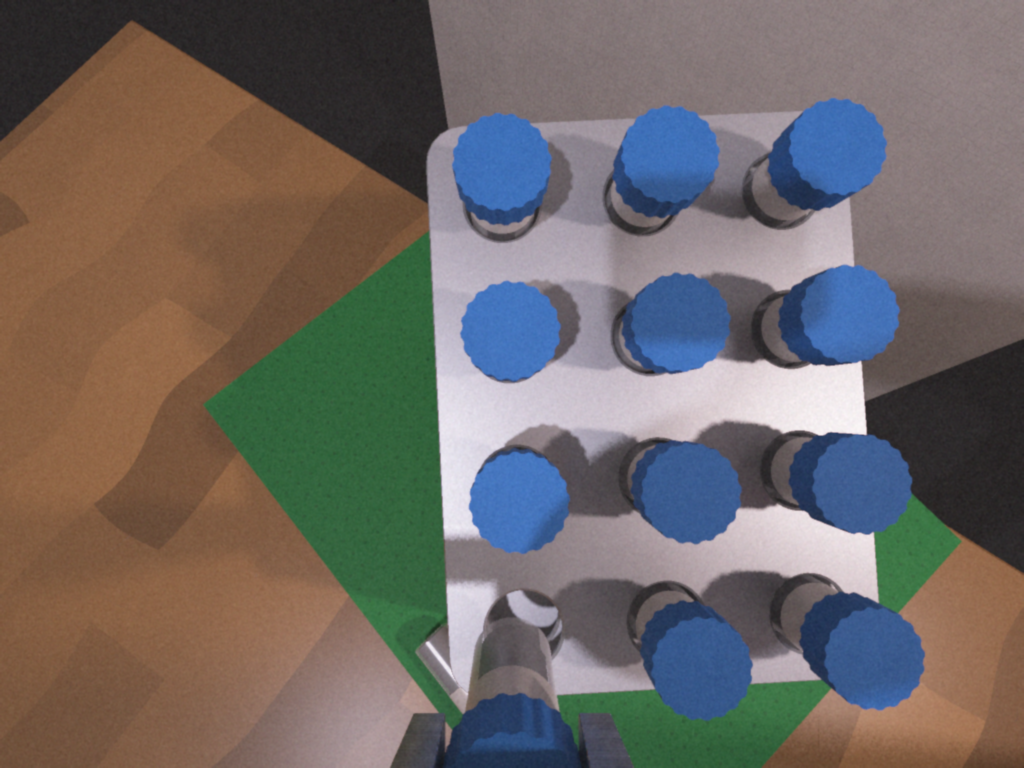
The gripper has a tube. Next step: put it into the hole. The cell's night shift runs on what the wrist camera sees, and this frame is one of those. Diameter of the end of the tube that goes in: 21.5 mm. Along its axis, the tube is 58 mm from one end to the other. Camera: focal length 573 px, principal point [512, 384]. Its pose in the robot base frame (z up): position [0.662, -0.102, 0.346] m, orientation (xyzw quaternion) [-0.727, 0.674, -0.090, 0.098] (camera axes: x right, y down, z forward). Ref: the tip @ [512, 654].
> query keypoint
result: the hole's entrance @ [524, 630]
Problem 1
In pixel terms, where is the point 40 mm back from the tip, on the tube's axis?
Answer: [512, 743]
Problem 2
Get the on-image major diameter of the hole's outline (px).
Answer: 78 px
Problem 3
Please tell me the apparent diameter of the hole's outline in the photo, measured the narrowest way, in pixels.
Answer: 76 px
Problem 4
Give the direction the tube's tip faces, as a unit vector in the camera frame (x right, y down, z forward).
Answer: [0.00, 0.00, 1.00]
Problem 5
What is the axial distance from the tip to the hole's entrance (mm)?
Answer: 21.7 mm
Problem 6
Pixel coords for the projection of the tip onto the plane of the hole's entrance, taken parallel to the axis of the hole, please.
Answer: [511, 624]
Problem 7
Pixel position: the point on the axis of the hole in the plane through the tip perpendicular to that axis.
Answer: [526, 660]
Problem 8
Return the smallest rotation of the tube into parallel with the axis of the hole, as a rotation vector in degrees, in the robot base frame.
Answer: [0, 2, 0]
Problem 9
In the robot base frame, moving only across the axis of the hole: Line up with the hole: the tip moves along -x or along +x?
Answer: -x
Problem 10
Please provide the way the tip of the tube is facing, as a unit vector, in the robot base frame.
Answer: [0.26, 0.02, -0.96]
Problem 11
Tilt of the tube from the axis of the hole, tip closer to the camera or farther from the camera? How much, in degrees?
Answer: Closer, 2°
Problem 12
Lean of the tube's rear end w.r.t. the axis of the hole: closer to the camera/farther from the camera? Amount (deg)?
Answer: Farther, 2°
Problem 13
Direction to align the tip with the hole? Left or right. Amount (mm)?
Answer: Right, 4.0 mm
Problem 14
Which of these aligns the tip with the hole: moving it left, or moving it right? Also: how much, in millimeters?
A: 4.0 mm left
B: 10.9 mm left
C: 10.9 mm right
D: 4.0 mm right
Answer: D
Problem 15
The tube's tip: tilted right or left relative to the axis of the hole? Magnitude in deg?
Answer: Right, 1°
